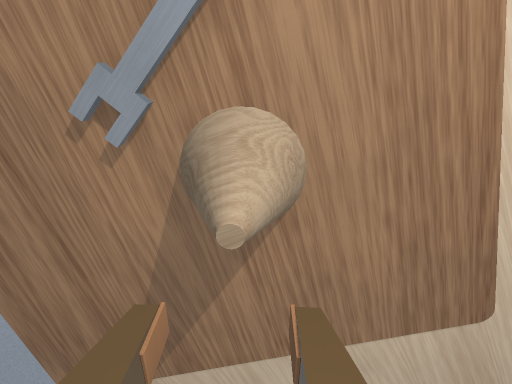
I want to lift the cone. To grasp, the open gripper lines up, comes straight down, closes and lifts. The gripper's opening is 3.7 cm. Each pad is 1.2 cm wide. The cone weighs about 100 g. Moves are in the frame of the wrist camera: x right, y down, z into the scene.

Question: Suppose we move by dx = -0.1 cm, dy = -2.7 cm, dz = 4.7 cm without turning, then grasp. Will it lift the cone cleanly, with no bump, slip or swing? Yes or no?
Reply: Yes
